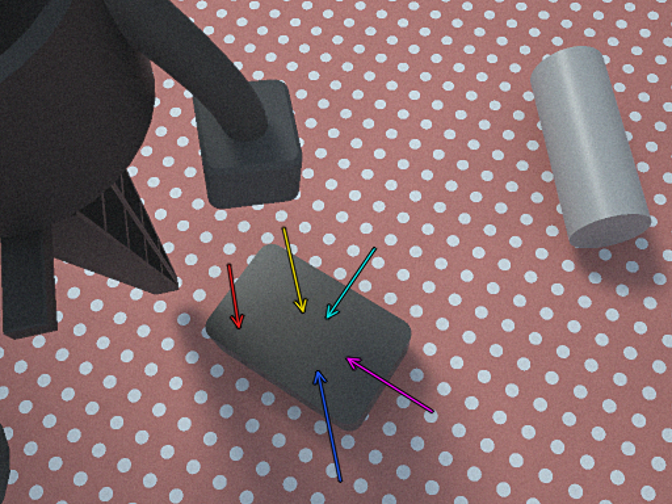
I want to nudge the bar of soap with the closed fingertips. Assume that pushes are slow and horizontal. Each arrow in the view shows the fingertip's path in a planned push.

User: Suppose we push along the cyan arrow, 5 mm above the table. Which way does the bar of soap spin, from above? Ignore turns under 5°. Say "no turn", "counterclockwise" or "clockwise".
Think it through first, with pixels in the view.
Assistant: The push goes from [374, 248] to [327, 317].
In the view, it goes mostly down.
The center of mass is at [310, 336]. Projected to the push's height, it's at [311, 340].
The push's line passes through the center of mass.
Pushing down, through the center of mass, slides it with almost no turn.
Answer: no turn
